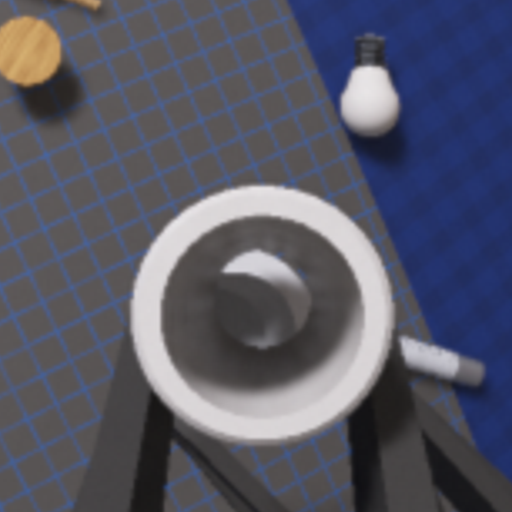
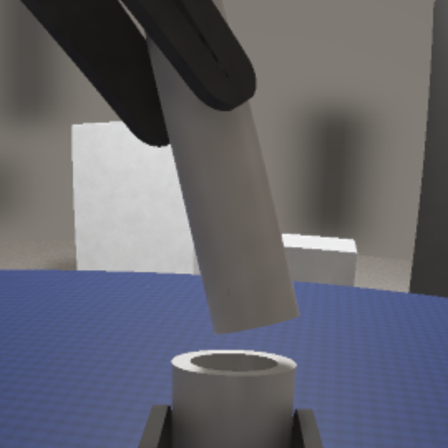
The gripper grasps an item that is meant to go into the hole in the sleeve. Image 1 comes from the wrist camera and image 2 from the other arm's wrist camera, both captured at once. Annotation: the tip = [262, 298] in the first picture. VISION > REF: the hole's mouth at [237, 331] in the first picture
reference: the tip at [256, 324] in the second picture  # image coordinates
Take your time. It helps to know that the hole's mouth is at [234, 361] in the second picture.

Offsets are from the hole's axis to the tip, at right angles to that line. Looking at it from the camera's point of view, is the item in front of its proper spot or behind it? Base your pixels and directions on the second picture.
behind
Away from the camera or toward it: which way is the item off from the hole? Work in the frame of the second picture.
away
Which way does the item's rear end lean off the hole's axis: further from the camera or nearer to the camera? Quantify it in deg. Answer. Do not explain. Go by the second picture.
Further, 4°
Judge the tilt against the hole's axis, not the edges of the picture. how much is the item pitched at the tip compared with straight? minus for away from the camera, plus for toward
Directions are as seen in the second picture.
+4°
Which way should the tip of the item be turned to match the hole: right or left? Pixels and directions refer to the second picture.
Left
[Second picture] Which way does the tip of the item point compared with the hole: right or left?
Right
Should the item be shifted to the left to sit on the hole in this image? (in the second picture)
Yes
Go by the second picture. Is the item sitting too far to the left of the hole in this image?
No
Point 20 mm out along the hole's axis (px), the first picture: [259, 322]
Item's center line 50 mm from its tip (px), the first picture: [262, 303]
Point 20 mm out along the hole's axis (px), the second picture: [236, 288]
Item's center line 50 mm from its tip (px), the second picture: [216, 148]
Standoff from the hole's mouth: 1.02 cm
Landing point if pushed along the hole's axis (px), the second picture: [255, 360]
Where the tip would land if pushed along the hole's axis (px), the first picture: [251, 304]
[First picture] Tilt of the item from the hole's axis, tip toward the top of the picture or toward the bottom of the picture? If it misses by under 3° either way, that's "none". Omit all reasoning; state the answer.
Up
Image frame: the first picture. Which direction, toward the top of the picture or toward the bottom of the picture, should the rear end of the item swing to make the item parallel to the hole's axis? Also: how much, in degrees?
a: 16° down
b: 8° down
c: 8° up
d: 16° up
c
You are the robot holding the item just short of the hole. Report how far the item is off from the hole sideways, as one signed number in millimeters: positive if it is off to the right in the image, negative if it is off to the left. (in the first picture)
+2.8 mm
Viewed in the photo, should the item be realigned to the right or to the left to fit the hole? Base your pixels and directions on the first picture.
Left
